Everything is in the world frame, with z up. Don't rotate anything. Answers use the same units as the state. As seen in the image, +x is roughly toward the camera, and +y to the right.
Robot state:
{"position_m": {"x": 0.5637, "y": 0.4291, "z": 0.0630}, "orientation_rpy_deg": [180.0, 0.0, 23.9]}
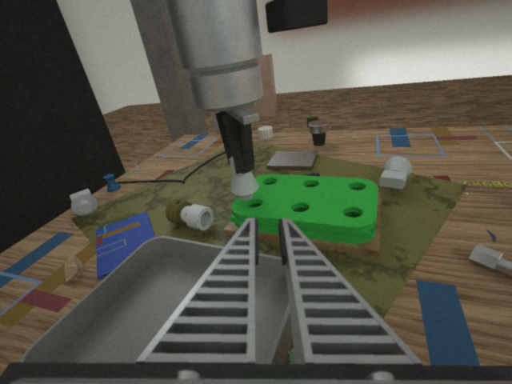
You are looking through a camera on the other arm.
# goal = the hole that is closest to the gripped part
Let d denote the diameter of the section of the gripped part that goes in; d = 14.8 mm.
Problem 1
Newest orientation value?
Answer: [180.0, 0.0, 23.9]
